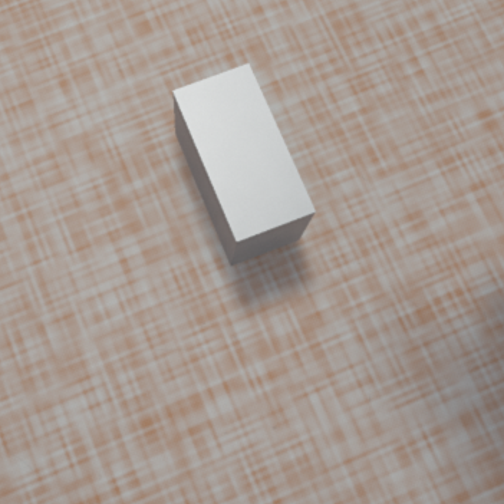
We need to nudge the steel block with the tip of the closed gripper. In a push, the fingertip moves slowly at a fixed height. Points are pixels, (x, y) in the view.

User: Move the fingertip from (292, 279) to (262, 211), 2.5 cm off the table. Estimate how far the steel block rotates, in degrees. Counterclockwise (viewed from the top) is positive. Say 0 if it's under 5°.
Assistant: 0
